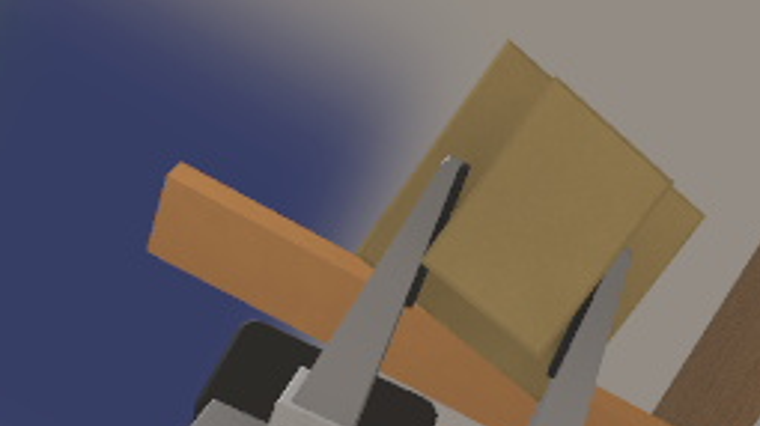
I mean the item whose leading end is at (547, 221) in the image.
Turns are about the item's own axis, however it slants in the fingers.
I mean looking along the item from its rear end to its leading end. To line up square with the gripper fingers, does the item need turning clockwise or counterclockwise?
Clockwise
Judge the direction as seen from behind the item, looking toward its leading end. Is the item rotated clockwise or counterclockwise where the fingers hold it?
Counterclockwise
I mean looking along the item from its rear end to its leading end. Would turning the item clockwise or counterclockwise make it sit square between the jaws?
Clockwise
